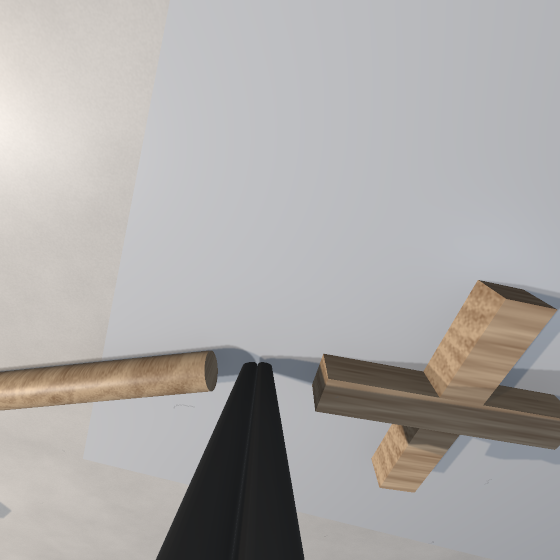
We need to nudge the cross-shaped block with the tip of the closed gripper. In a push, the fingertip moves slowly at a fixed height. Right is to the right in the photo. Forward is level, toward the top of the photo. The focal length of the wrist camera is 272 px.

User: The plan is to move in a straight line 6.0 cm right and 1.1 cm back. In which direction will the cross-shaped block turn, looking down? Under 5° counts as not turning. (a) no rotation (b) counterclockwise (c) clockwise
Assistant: a

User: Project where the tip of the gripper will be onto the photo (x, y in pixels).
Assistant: (387, 387)

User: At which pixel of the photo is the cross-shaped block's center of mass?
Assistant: (441, 402)

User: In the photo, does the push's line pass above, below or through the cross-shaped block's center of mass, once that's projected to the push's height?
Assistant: Through it
